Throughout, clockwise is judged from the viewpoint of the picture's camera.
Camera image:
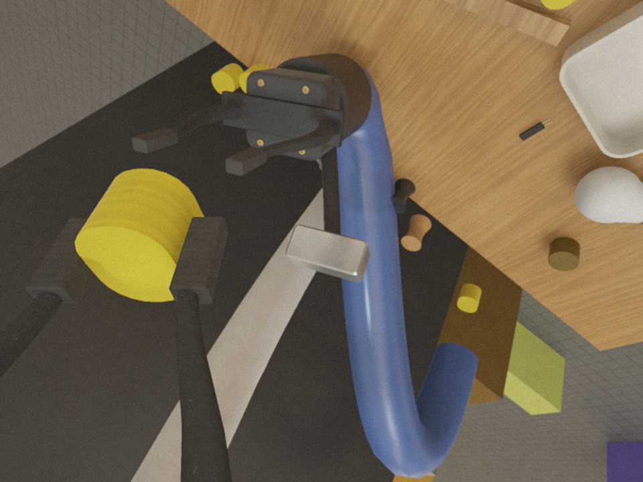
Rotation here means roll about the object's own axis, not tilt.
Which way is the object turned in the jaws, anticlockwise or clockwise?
Anticlockwise

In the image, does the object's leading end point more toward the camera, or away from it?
Away

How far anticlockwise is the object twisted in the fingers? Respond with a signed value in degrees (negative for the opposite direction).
7.1
